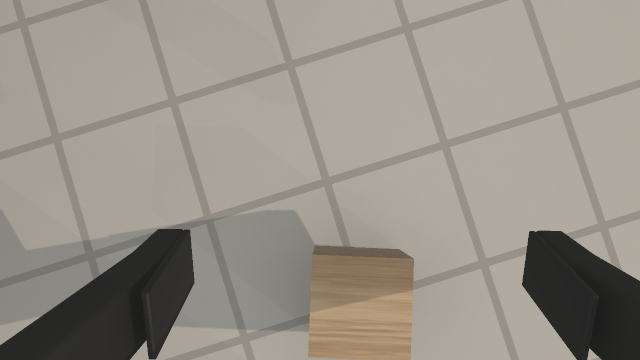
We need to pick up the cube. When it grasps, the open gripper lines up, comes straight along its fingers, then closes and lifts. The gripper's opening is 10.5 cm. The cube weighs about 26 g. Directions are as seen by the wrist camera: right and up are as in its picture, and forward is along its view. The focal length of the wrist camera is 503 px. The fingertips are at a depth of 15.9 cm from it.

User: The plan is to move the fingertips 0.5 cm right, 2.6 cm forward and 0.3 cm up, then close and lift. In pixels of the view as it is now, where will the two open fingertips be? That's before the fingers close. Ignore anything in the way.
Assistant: [222, 237] and [508, 239]

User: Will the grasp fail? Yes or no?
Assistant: No
